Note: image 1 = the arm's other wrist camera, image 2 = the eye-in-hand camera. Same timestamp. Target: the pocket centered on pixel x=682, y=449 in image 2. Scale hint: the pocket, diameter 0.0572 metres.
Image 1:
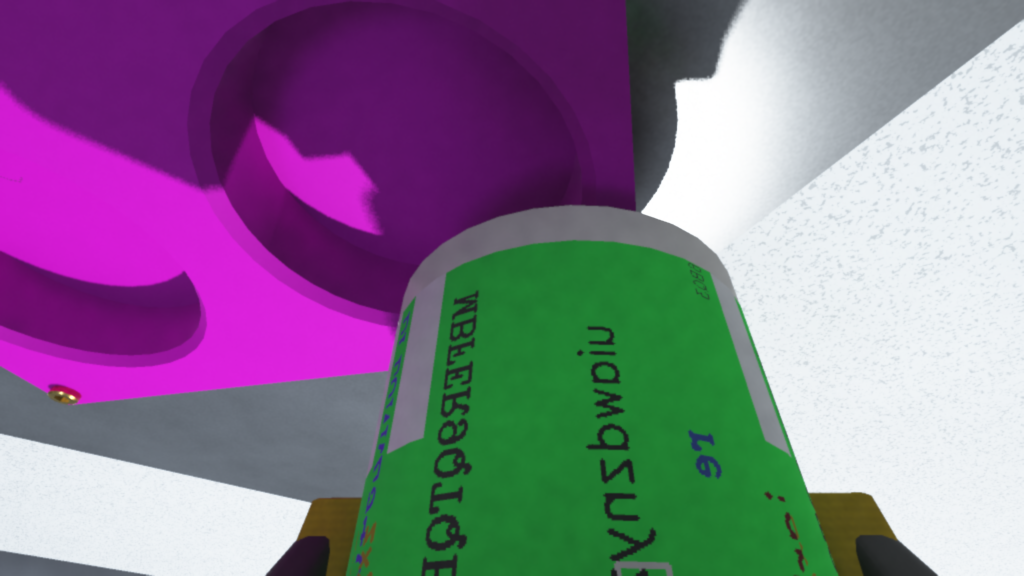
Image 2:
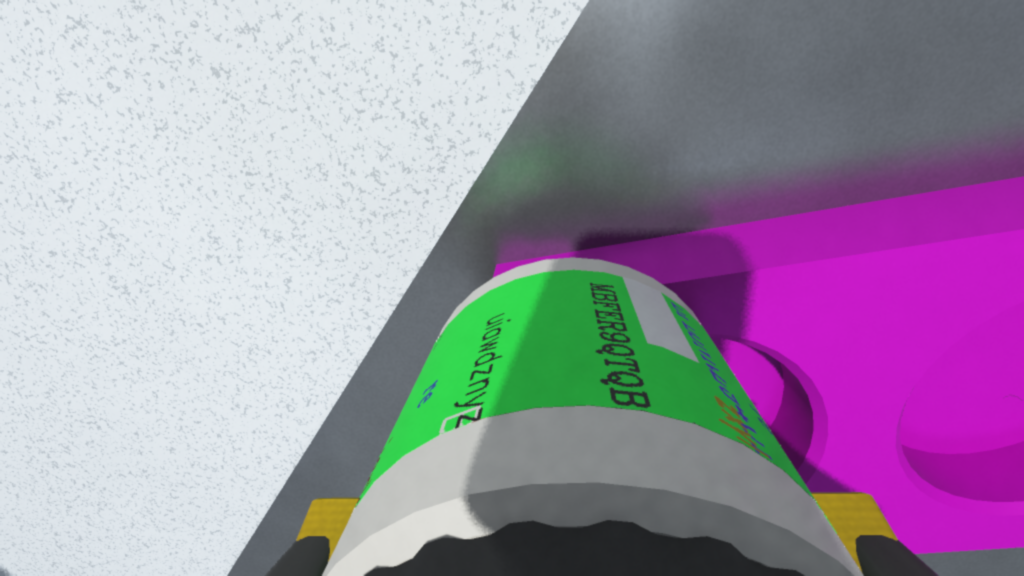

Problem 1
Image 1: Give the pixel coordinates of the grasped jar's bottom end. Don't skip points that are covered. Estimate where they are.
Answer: [563, 318]
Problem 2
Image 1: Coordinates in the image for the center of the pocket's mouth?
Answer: [400, 209]
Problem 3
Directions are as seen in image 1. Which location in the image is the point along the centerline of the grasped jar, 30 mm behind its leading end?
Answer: [574, 494]
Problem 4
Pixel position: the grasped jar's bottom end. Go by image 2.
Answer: [569, 387]
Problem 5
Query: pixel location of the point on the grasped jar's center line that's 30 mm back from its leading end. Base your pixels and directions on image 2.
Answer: [575, 506]
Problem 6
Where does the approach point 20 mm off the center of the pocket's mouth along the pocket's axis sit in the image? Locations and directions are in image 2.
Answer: [708, 528]
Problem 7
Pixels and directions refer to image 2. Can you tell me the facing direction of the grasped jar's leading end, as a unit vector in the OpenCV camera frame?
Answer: [0.08, -0.37, 0.93]
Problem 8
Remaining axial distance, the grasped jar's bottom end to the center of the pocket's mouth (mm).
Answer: 5 mm
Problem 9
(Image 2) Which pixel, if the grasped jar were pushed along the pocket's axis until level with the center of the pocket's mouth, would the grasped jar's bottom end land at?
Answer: [568, 371]
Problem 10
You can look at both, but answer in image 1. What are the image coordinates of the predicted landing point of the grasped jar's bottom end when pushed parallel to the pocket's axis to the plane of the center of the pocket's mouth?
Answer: [561, 296]
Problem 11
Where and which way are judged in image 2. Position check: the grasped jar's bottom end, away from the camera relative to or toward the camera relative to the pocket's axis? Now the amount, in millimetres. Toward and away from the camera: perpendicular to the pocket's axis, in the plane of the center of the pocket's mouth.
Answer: Toward, 26 mm
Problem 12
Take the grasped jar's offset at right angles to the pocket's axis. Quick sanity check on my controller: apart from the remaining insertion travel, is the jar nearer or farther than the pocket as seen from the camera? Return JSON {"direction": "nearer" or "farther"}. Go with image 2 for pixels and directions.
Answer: {"direction": "nearer"}
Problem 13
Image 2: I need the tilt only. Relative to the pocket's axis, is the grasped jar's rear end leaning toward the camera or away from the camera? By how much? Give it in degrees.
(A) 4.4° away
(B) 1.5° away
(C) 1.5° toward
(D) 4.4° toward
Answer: D
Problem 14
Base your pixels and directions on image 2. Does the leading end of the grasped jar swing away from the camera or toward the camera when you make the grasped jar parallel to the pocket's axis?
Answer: Toward
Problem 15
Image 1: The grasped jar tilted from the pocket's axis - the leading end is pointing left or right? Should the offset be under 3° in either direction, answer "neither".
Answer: neither
